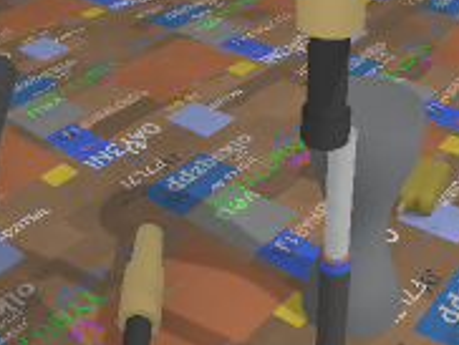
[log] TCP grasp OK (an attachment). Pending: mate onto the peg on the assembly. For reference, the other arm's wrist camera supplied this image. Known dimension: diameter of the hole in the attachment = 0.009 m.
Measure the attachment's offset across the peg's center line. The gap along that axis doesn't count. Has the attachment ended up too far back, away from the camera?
No
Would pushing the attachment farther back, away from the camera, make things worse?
No
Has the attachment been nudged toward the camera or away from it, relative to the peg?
Toward it
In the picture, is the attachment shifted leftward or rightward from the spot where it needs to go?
It's shifted leftward.
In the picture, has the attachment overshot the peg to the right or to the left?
It has overshot to the left.
